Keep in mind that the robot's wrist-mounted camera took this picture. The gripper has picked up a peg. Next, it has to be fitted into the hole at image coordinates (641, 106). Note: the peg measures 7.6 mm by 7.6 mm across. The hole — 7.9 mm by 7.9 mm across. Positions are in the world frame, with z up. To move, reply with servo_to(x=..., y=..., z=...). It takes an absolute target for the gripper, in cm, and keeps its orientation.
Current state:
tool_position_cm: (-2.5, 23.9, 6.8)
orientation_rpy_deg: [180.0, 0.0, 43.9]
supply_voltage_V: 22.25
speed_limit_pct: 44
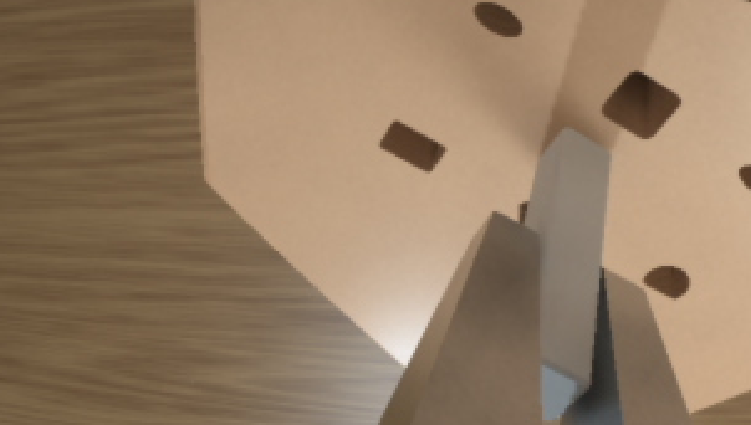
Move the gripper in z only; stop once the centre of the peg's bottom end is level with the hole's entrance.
servo_to(x=-2.5, y=23.9, z=6.8)
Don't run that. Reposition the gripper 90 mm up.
servo_to(x=-2.5, y=23.9, z=15.8)
